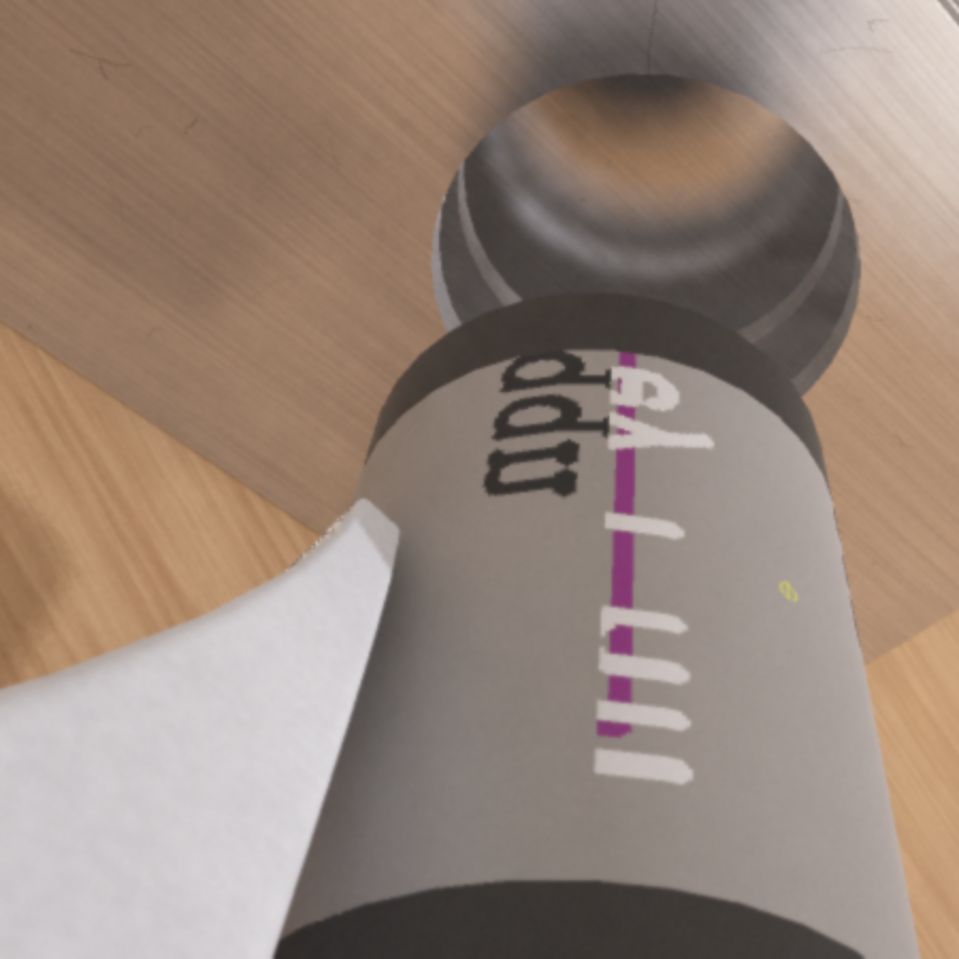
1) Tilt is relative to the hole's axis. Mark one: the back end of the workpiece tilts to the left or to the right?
right
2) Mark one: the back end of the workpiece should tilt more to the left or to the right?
left
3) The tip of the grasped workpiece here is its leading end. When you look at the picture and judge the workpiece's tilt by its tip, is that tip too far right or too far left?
The tip is too far left.
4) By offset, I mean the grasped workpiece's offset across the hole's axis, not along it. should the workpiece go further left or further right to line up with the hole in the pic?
further right
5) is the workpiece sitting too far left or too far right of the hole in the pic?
too far left
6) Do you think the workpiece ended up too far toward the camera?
No
